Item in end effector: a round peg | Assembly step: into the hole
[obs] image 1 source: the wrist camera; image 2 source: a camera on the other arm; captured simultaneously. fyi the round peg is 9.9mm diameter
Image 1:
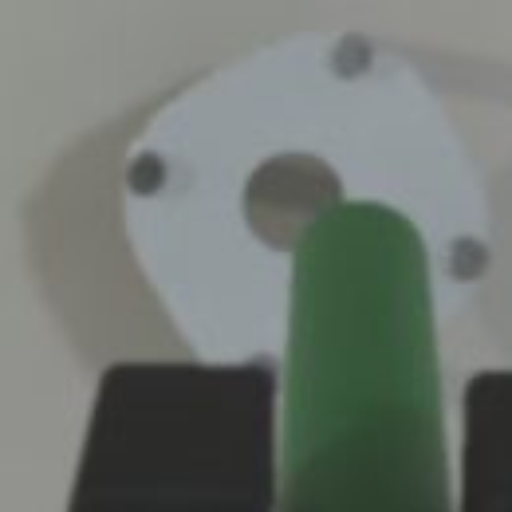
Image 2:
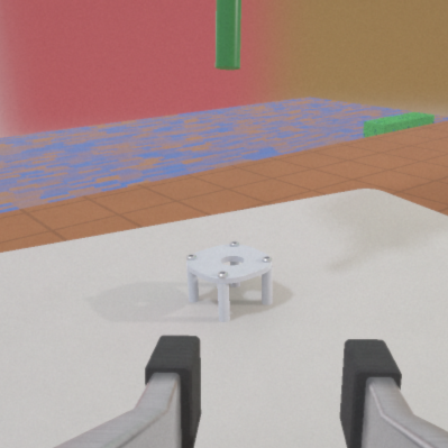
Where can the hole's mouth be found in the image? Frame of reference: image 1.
(294, 202)

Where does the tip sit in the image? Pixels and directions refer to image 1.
(360, 265)

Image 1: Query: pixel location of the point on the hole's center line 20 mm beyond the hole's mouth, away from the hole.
(305, 221)

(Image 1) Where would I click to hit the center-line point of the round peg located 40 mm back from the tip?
(364, 511)

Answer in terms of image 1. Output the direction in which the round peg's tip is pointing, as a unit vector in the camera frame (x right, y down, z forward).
[0.01, -0.27, 0.96]

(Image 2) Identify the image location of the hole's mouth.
(232, 260)

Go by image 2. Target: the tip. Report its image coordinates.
(227, 68)

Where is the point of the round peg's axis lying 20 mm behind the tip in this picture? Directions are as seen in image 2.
(228, 14)

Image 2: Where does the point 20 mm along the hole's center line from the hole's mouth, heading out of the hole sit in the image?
(231, 219)

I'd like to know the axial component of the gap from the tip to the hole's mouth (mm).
84.5 mm

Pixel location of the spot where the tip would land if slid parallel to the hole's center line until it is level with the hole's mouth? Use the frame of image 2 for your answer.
(233, 263)

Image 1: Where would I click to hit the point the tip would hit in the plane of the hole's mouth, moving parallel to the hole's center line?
(293, 170)

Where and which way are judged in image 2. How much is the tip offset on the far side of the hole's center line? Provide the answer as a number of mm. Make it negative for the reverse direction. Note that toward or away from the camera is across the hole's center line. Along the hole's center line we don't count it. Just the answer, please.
-3.4

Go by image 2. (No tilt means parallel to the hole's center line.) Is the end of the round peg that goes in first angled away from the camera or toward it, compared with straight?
toward

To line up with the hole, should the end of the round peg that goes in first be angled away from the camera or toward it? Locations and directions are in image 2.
away

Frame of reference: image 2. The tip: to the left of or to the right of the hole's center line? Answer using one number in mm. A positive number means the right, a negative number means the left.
0.5

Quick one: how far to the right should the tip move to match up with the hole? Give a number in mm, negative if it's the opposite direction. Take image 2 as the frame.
-0.5

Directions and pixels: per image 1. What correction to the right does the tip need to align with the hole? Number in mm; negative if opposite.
0.1
